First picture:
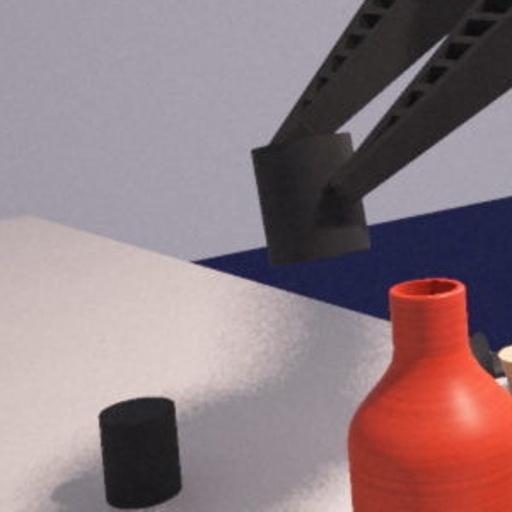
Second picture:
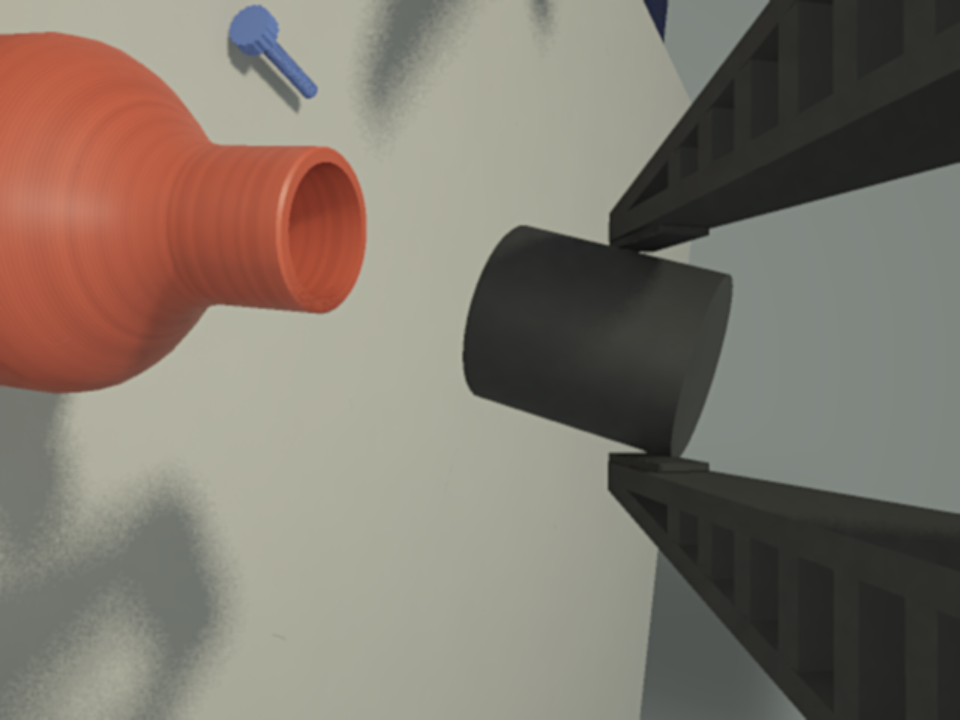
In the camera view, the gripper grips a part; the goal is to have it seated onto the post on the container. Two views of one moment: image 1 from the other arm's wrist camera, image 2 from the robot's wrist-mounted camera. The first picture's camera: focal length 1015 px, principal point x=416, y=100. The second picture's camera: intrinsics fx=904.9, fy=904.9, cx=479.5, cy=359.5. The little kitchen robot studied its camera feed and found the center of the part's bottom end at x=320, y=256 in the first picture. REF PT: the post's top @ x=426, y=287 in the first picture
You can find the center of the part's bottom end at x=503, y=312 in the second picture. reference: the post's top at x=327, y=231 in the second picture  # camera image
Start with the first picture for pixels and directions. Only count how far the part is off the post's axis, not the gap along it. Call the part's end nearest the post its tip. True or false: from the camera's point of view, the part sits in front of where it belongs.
True

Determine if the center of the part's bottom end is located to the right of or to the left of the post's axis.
Left

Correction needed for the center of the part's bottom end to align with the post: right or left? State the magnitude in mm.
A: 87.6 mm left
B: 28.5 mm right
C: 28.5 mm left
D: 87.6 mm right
B

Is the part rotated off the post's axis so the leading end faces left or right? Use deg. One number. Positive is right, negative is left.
6

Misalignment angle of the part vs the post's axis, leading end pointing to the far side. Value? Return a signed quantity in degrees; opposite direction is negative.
-9

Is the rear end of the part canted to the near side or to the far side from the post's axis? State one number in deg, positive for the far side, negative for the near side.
9
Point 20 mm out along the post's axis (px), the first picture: x=421, y=218
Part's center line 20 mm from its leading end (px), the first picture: x=308, y=183
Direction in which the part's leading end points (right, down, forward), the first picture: [0.18, 0.98, -0.08]
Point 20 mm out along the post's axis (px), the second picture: x=469, y=238
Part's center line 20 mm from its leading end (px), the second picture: x=625, y=346
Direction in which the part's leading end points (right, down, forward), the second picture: [-0.89, -0.27, 0.37]
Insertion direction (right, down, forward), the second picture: [-0.92, -0.10, 0.37]
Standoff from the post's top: 13.9 mm
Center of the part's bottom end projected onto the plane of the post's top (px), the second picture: x=422, y=305
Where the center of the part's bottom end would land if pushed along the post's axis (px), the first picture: x=324, y=307
